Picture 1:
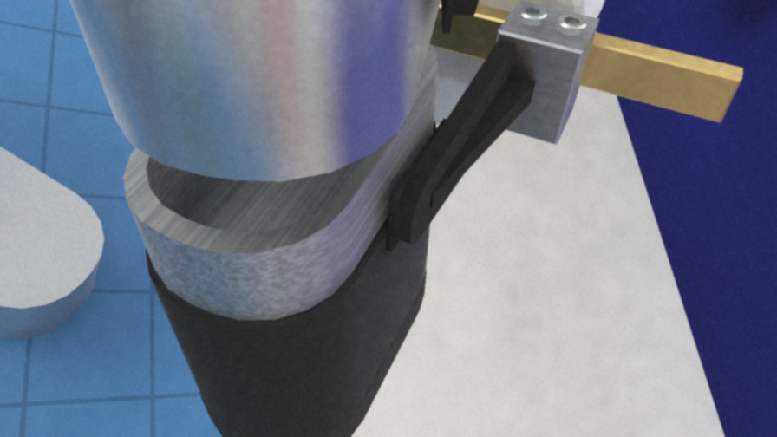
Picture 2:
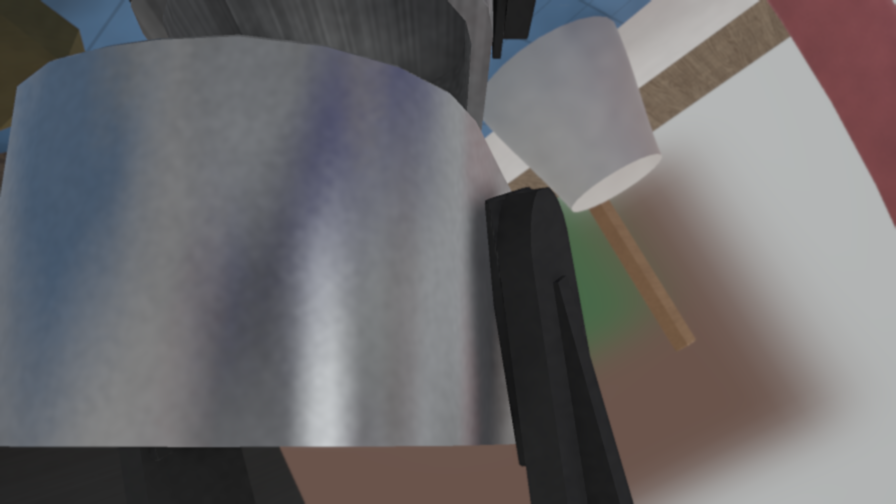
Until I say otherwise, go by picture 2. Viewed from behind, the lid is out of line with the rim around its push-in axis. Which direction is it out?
Counterclockwise

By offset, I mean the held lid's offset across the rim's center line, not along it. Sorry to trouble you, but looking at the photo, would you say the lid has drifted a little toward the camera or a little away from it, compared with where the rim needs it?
toward

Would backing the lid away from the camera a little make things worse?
No

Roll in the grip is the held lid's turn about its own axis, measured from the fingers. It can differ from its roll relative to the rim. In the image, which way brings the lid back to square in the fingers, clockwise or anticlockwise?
anticlockwise

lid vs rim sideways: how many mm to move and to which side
1 mm, right

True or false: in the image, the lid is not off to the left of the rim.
False
